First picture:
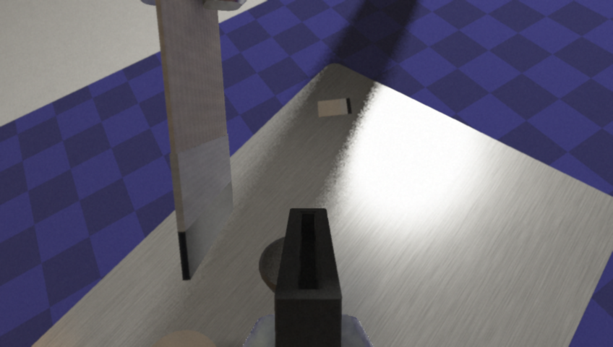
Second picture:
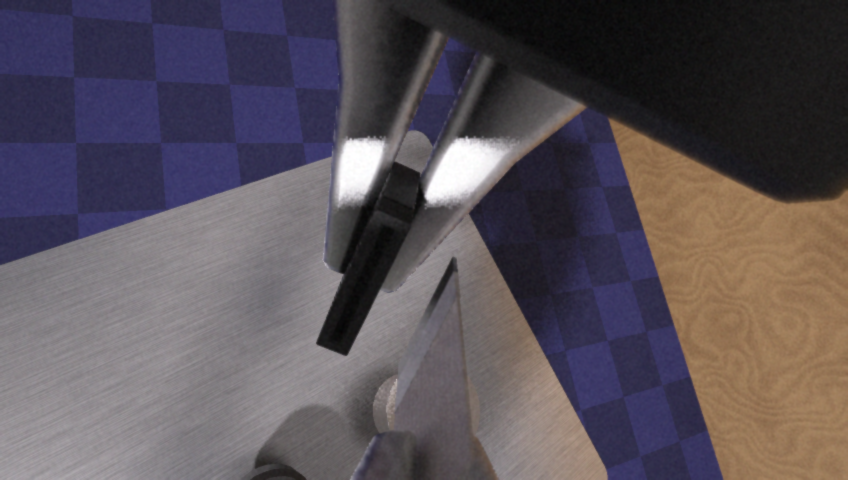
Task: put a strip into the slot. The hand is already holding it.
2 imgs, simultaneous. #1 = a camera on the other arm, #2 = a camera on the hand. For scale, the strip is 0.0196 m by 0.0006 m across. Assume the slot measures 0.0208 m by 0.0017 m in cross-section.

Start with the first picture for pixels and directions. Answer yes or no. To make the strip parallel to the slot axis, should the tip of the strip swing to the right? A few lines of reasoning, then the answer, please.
Tip at [214, 235]
20 mm back along its center line: [197, 37]
If it were straight, that would be at [205, 37]
The difference has a component of 8.1 px to the left
At about 10.72 px/mm, that's 8.1 / 10.72 = 0.8 mm
Its back end leans asin(0.8 / 20) = 2° that way, so its tip points to the right
Answer: No
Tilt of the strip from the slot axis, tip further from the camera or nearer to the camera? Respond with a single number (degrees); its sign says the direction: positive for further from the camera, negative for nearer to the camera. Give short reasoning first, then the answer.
Tip at [214, 235]
20 mm back along its center line: [197, 37]
If it were straight, that would be at [205, 37]
The difference has a component of 0.3 px further from the camera
At about 2.6 px/mm, that's 0.3 / 2.6 = 0.1 mm
Its back end leans asin(0.1 / 20) = 0° that way
Answer: 0
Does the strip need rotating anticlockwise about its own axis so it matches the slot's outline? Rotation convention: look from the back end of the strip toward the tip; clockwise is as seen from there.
No
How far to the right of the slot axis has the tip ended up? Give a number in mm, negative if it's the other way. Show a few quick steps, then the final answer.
Tip at [214, 235], slot at [308, 239]
Gap along the axis ≈ 0.8 mm
Pushed straight in, it lands at [215, 242]
Its miss has a component of 93.1 px to the left
Scale that way ≈ 9.41 px/mm
Offset = 93.1 / 9.41 = 9.9 mm
Answer: -9.9
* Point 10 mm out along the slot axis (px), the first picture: [308, 147]
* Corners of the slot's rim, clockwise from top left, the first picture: [301, 211], [314, 211], [319, 287], [297, 287]
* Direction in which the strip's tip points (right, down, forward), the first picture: [0.04, 0.99, 0.17]
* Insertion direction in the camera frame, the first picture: [0.00, 0.99, 0.17]
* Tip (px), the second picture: [426, 313]
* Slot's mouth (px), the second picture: [360, 288]
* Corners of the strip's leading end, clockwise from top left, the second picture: [451, 257], [455, 259], [403, 362], [399, 361]
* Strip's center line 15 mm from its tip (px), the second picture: [424, 388]
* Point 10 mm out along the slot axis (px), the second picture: [347, 330]
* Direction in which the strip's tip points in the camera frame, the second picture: [0.01, -0.43, 0.90]
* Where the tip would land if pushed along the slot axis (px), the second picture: [426, 310]
